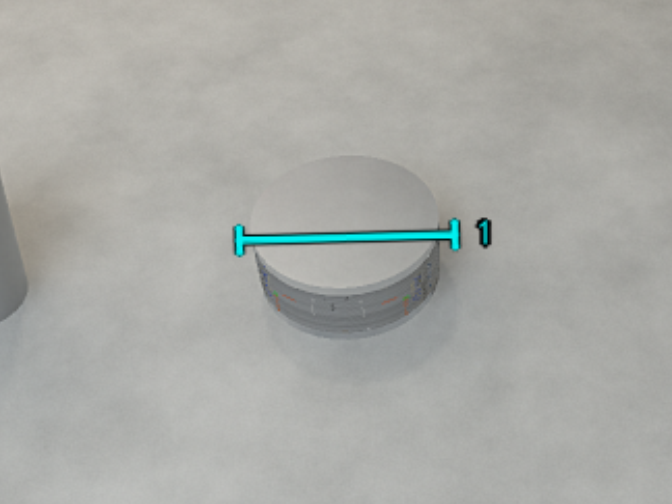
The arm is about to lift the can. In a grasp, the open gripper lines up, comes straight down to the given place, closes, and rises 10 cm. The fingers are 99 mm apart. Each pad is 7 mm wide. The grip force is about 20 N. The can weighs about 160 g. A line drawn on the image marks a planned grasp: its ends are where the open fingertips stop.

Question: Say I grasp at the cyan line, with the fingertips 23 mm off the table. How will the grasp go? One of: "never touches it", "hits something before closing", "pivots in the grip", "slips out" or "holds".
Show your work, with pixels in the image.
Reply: Open fingertips: (239, 240) and (454, 234)
Way in: clear.
The fingers overlap it by 12 mm from their tips.
Width at the pads: 84 mm
Once gripped, the pads press on it head-on.
Weight: about 160 g
Center of mass: (347, 244), 1 mm horizontally from the middle of where it's gripped
The pads can hold that.
Answer: holds
